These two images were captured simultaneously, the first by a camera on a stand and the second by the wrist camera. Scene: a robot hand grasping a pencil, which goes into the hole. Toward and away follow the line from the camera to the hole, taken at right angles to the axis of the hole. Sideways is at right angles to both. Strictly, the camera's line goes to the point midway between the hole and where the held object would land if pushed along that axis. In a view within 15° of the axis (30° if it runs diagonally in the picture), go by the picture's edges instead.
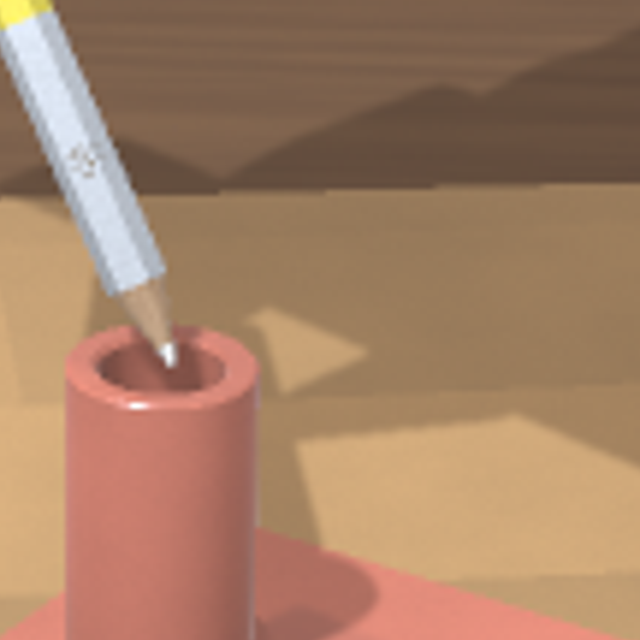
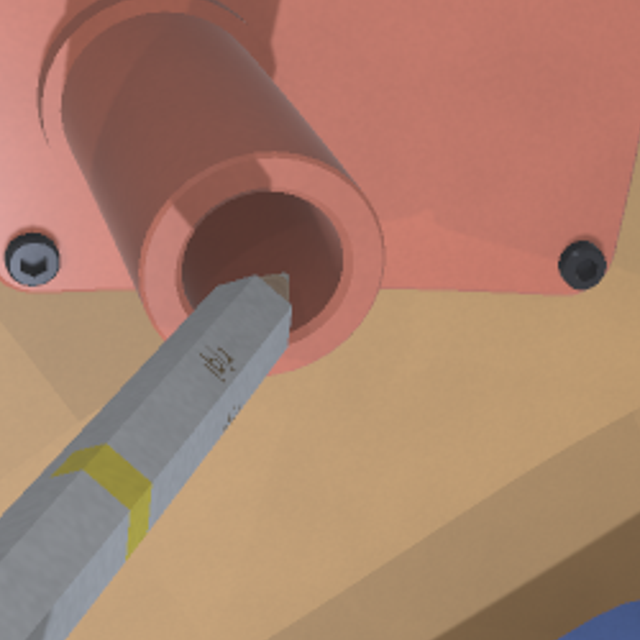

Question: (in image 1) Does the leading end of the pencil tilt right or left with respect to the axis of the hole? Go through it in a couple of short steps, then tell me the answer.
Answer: Leading end at (173, 365)
30 mm back along its center line: (67, 123)
If it were straight, that would be at (176, 123)
The difference has a component of 109.9 px left
At about 8.92 px/mm, that's 109.9 / 8.92 = 12.3 mm
Its back end leans asin(12.3 / 30) = 24° that way, so its leading end points right
Answer: right

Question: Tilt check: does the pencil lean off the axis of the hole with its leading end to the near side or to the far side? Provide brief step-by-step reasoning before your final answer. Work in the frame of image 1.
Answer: If it were straight, the pencil would be seen about 64° from end-on
It's seen about 89° from end-on
Its back end leans 89 - 64 = 25° to the far side, so its leading end points to the near side
Answer: near side

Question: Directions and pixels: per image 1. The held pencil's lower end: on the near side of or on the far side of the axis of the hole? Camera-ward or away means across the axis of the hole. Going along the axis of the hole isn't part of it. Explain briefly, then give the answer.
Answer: Image 1: leading end at (173, 365), hole at (162, 363)
Image 2: leading end at (285, 277), hole at (265, 271)
Let g be the gap along the axis, d the offset away from image 1's camera, and s the offset to the right in image 1
s ≈ 1.3 mm
In image 1 it looks -0.2 mm out along the axis: 0.9 g + 0.44 d = -0.2
In image 2 it looks 1.2 mm out along the axis: 0.55 g - 0.83 d = 1.2
Solving: g = 0.4 mm, d = -1.2 mm
Answer: near side

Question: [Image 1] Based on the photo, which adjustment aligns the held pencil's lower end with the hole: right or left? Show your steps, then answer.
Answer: Leading end at (173, 365), hole at (162, 363)
Gap along the axis ≈ 0.4 mm
Pushed straight in, it lands at (173, 368)
Its miss has a component of 11.0 px right
Scale that way ≈ 8.73 px/mm
Offset = 11.0 / 8.73 = 1.3 mm
Answer: left

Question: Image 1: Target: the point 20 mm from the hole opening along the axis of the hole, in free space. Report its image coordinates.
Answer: (164, 204)

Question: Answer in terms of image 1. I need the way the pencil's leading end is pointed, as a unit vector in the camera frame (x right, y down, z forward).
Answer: [0.38, 0.91, 0.14]

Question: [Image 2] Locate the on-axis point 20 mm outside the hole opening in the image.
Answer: (339, 402)

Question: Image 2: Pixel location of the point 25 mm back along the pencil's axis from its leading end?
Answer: (193, 387)

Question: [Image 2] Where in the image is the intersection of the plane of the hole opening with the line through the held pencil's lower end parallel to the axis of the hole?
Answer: (284, 275)

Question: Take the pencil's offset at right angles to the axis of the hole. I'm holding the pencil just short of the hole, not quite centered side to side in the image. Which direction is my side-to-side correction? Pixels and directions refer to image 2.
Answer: Leftward.
